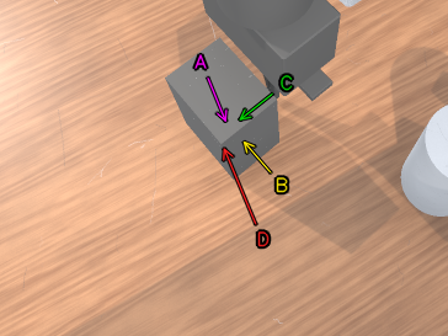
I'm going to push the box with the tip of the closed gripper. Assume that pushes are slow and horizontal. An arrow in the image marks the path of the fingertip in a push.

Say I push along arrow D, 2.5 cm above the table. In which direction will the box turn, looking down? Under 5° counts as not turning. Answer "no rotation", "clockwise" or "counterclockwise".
clockwise
